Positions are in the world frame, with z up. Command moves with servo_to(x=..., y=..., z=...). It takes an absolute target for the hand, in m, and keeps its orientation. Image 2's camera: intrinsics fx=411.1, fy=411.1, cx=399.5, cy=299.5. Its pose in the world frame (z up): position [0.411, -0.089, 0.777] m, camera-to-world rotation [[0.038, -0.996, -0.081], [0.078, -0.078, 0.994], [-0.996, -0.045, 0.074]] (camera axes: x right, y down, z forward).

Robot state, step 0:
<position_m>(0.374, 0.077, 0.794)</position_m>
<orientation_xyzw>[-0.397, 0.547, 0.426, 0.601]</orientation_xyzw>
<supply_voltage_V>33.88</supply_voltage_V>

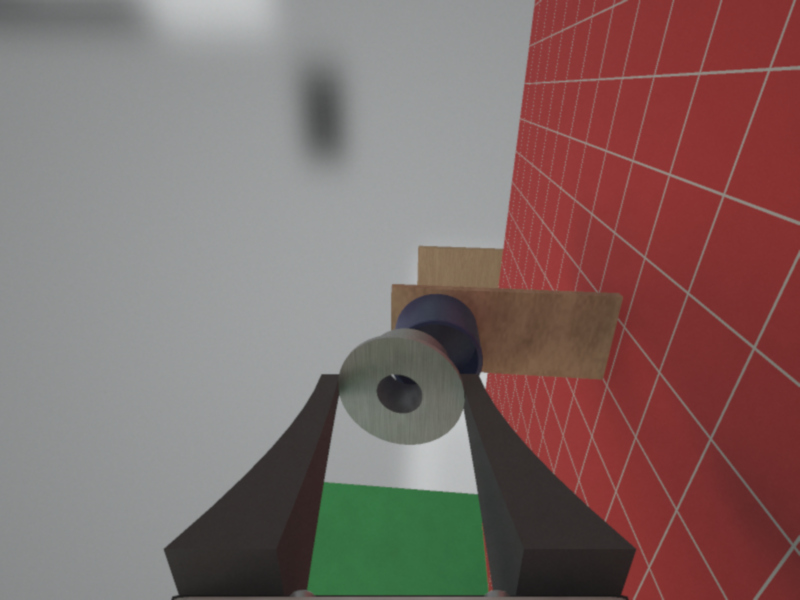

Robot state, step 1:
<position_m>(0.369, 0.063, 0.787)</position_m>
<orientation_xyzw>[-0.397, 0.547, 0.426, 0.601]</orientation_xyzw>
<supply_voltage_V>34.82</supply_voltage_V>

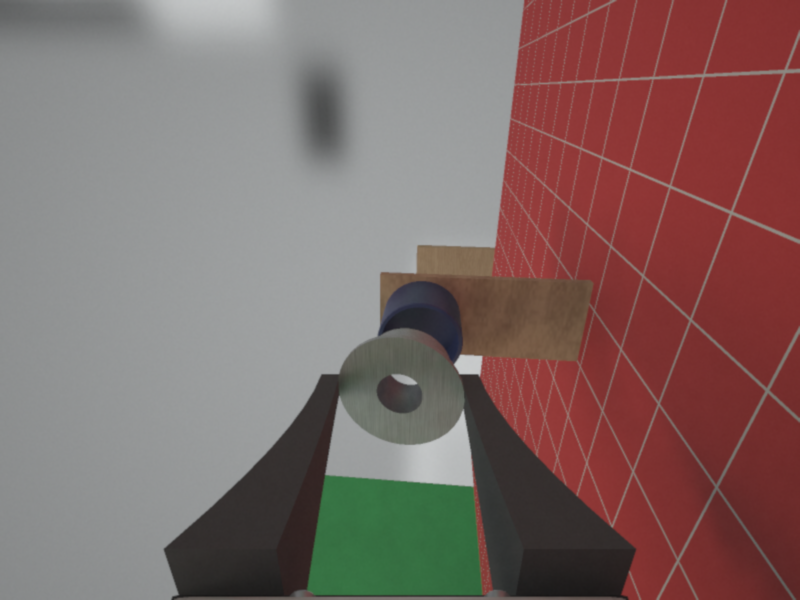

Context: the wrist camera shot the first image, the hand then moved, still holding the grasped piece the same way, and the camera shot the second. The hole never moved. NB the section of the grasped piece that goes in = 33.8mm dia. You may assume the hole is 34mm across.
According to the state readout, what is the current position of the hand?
(0.369, 0.063, 0.787)
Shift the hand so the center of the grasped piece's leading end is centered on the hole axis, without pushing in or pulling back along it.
servo_to(x=0.369, y=0.063, z=0.783)
